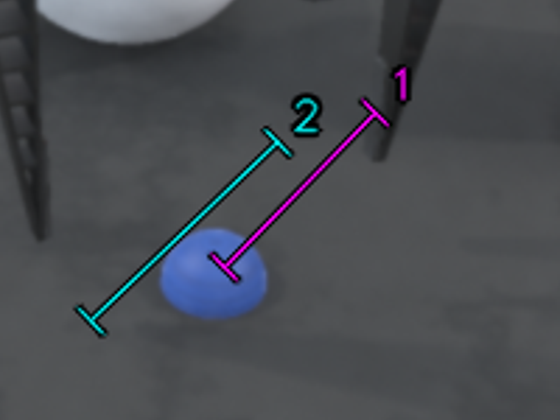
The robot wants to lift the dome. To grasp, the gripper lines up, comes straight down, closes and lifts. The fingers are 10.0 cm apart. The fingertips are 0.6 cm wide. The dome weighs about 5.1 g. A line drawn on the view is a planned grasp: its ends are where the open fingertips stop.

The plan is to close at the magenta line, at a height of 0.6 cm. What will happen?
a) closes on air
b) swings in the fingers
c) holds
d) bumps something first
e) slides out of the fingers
d
